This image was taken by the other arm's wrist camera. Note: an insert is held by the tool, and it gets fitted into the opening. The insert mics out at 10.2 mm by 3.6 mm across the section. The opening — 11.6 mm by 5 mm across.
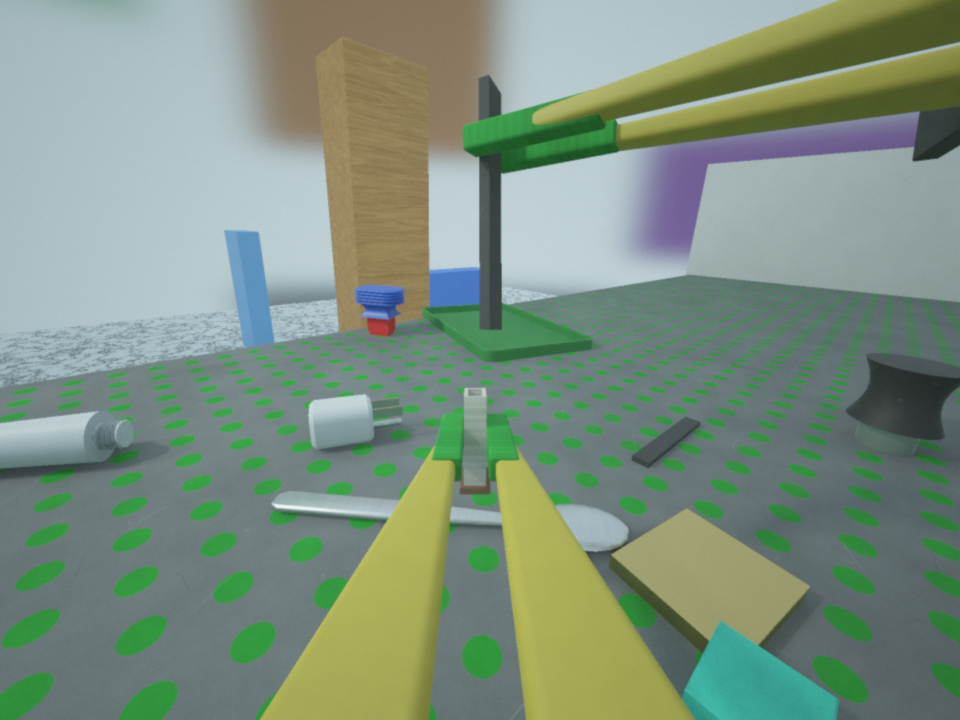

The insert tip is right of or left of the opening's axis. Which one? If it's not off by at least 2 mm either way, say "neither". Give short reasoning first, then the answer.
Leading end at (491, 329), opening at (475, 392)
Gap along the axis ≈ 22.2 mm
Pushed straight in, it lands at (490, 395)
Its miss has a component of 15.6 px right
Scale that way ≈ 2.89 px/mm
Offset = 15.6 / 2.89 = 5.4 mm
Answer: Right

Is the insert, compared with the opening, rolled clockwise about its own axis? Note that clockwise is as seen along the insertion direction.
Yes

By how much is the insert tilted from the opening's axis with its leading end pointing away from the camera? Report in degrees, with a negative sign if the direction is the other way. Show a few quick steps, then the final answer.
If it were straight, the insert would be seen about 87° from end-on
It's seen about 92° from end-on
Its rear end leans 92 - 87 = 5° away from the camera, so its leading end points towards the camera
Answer: -5

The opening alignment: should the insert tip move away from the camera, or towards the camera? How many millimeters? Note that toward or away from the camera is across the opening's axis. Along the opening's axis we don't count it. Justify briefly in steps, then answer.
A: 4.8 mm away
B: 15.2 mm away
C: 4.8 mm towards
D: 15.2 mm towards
Leading end at (491, 329), opening at (475, 392)
Gap along the axis ≈ 22.2 mm
Pushed straight in, it lands at (490, 395)
Its miss has a component of 3.0 px towards the camera
Scale that way ≈ 0.63 px/mm
Offset = 3.0 / 0.63 = 4.8 mm
Answer: A

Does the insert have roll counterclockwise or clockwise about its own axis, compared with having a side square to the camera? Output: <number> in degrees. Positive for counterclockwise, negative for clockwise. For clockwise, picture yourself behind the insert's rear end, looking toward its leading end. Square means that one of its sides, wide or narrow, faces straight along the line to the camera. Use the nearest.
-24

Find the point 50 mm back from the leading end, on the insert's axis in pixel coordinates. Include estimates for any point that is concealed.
(490, 177)

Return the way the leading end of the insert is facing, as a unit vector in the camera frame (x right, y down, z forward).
[0.00, 1.00, 0.03]

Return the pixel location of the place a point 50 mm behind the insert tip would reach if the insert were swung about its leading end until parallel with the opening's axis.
(491, 172)
